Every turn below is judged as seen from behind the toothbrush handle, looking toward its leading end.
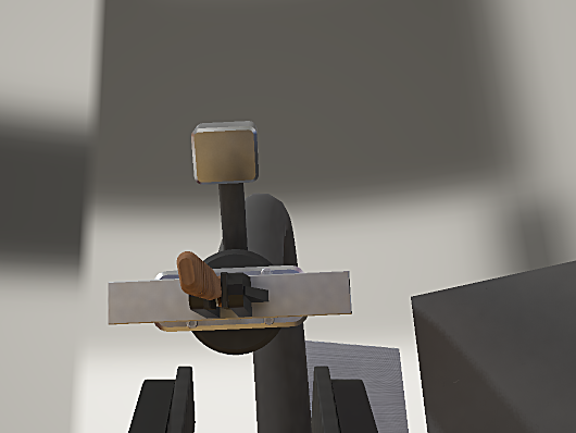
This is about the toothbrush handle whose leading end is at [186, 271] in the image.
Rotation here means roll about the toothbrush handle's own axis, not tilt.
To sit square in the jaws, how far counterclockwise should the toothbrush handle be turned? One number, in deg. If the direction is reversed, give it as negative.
8.6
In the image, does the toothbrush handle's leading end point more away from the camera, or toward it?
toward
